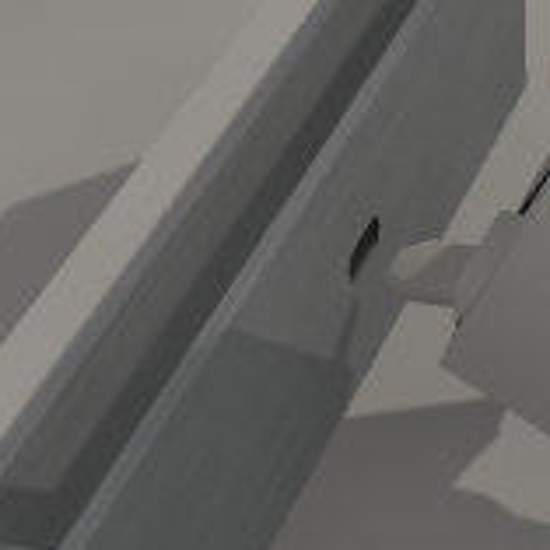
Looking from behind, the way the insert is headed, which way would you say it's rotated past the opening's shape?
Counterclockwise.

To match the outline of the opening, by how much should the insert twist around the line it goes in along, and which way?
Clockwise, 10°.

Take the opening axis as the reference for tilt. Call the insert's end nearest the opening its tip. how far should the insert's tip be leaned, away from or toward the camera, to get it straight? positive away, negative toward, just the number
-10°

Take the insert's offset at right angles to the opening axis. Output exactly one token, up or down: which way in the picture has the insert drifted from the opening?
down
